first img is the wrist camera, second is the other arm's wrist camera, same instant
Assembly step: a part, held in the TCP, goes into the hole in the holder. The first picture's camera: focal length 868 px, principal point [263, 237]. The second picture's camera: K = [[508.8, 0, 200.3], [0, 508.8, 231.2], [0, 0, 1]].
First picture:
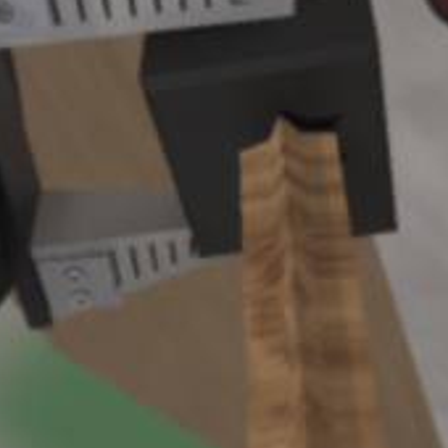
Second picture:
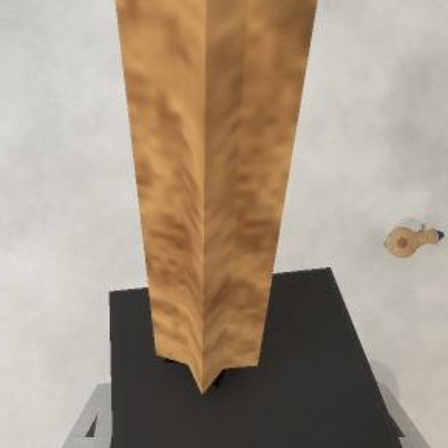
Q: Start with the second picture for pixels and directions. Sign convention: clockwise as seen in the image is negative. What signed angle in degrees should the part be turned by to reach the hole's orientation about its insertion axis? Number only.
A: 15

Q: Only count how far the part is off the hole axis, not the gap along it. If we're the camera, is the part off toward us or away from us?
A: toward us
